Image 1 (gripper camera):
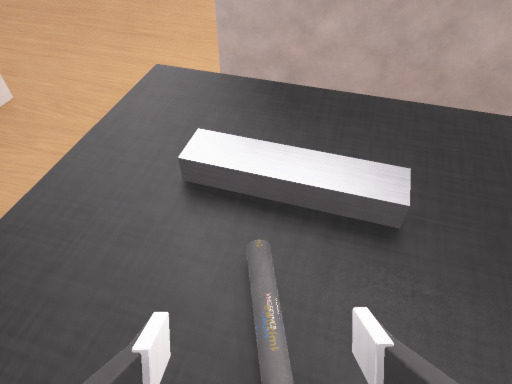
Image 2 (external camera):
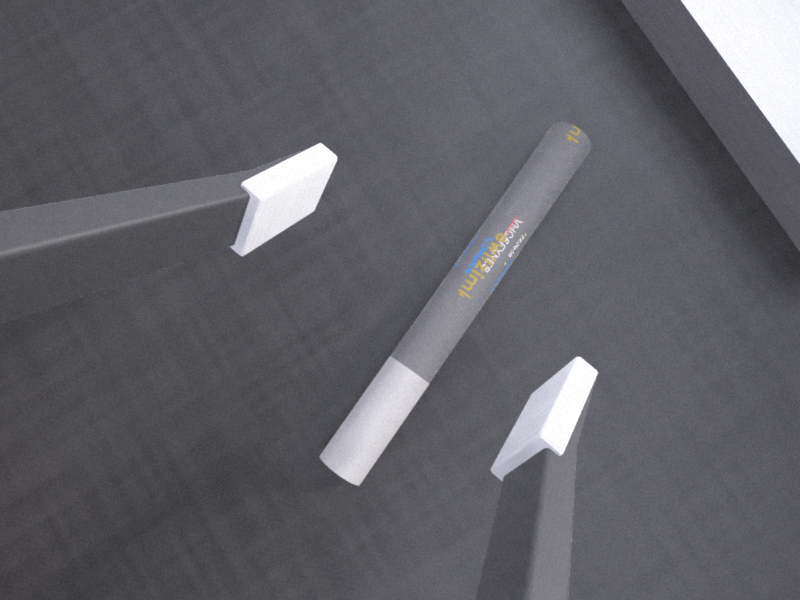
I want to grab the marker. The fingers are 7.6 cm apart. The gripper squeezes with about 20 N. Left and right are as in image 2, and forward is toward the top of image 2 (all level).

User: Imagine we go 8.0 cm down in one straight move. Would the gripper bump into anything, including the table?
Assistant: Yes
